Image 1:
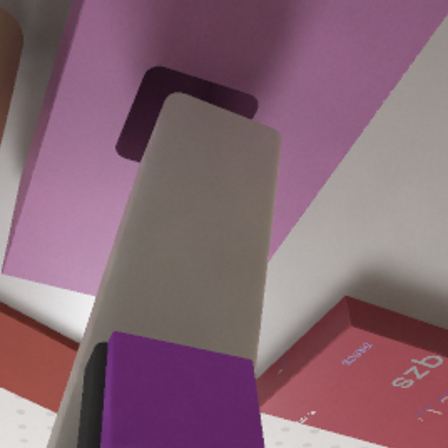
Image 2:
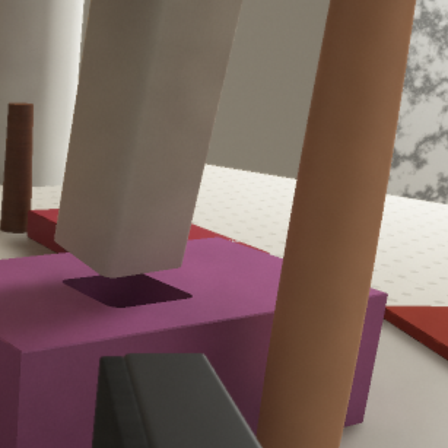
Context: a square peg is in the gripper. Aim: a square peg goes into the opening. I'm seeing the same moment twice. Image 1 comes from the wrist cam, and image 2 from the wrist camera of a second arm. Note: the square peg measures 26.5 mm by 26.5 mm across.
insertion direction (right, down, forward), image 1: [0.04, -0.77, 0.64]
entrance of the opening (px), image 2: [126, 288]
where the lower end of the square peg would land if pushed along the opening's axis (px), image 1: [205, 133]
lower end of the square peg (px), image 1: [206, 158]
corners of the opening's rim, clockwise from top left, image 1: [149, 62], [263, 98], [215, 184], [111, 154]
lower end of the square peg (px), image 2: [117, 252]
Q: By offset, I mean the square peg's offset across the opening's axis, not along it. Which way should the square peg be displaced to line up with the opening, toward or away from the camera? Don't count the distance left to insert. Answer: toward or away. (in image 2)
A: toward
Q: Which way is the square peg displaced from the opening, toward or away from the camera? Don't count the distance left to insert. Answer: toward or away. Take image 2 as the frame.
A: away
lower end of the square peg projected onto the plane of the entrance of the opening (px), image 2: [114, 283]
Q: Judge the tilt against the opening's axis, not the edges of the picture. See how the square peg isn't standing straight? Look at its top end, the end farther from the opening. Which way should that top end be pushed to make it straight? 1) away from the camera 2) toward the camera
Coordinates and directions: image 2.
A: 1
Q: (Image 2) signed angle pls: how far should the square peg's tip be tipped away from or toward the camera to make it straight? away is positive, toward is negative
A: -8°
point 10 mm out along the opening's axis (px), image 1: [184, 156]
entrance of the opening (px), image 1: [184, 127]
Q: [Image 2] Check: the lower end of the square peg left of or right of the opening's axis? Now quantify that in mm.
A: 3.2 mm left
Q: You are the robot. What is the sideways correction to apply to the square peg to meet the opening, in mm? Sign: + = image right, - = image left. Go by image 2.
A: +3.2 mm
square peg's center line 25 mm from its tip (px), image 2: [134, 162]
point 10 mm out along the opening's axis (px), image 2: [129, 252]
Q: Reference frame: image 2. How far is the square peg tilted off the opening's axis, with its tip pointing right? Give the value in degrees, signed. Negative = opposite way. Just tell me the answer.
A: -6
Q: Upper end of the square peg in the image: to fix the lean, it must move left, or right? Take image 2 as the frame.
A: left
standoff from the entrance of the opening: 8.8 mm
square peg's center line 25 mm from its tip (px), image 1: [189, 231]
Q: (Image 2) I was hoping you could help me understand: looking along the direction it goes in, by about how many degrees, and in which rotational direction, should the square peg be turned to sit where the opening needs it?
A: 2° clockwise
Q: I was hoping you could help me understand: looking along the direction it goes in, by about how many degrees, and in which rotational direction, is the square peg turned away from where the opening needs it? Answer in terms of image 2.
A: 2° counterclockwise
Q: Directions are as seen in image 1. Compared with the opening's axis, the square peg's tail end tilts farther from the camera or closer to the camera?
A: closer
